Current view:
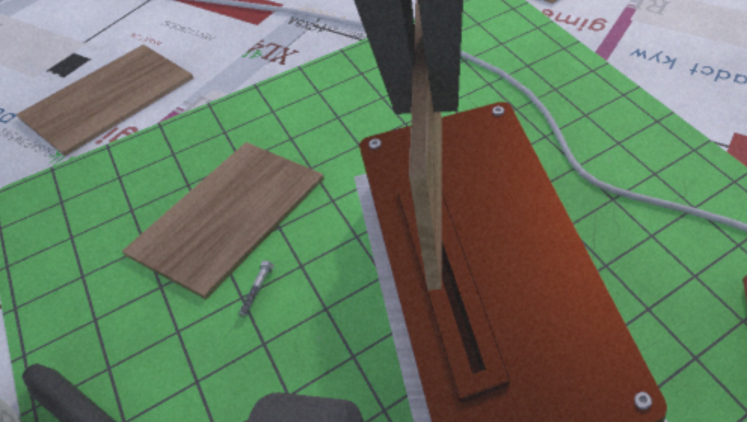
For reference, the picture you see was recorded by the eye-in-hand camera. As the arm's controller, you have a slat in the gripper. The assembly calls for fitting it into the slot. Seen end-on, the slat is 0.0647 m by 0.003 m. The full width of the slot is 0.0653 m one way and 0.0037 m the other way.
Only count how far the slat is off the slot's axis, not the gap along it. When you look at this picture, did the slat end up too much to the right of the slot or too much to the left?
right

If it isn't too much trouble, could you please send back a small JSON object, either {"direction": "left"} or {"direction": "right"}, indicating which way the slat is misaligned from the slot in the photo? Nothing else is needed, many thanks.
{"direction": "right"}

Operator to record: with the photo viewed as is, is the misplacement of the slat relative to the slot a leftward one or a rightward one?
Rightward

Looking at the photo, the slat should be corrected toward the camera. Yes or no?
No

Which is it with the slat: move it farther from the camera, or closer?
Move it farther from the camera, 1.4 mm.

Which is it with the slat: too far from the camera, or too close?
Too close to the camera, 1.4 mm.

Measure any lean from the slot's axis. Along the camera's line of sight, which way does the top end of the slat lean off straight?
Toward the camera

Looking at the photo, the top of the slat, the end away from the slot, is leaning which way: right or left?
right

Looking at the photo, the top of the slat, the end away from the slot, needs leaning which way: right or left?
left

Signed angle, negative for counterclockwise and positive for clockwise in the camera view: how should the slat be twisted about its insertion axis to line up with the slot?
-15°

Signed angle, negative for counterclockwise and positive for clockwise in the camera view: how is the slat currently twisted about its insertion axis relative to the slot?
15°
